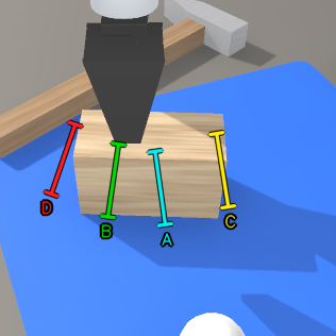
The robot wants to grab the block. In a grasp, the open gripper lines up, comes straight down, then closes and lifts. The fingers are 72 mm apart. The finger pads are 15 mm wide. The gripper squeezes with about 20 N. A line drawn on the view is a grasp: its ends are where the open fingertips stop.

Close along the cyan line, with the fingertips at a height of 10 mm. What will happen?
It's held firmly, and lifts cleanly.
